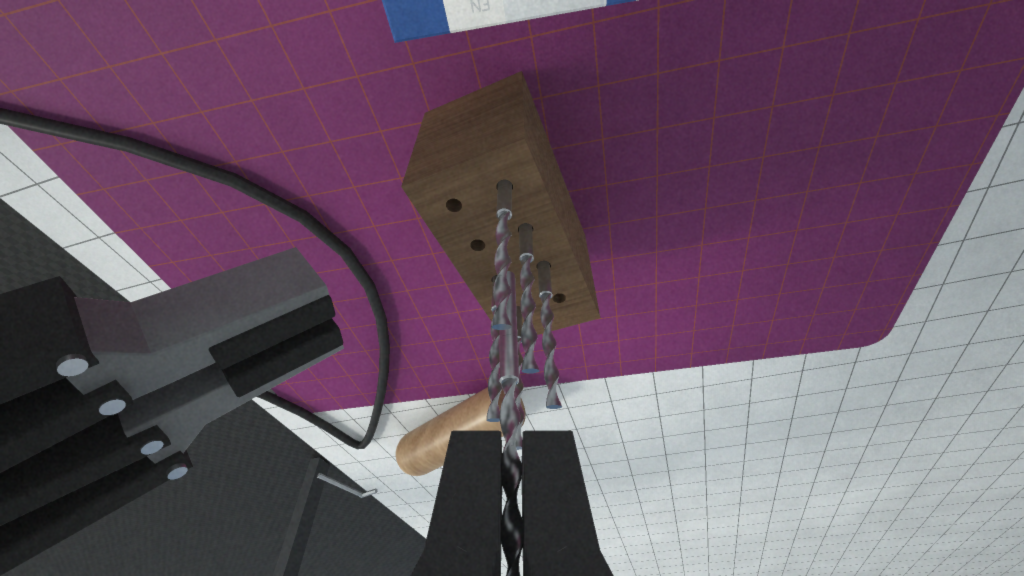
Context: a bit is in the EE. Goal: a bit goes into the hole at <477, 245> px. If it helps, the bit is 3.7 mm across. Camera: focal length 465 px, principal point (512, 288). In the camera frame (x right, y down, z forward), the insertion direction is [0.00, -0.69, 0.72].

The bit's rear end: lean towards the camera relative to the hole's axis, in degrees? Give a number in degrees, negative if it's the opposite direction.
-1.4
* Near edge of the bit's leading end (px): (507, 269)
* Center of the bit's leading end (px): (507, 275)
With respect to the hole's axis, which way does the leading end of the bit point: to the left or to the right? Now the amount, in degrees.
Left, 1.4°
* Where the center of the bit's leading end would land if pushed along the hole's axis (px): (507, 211)
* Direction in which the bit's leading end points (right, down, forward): [-0.02, -0.71, 0.70]
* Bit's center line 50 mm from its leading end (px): (511, 496)
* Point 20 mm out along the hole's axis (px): (473, 293)
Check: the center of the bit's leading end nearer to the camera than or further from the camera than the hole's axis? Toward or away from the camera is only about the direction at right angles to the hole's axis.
Nearer
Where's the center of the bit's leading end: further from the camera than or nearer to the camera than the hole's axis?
Nearer
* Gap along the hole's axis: 25.9 mm
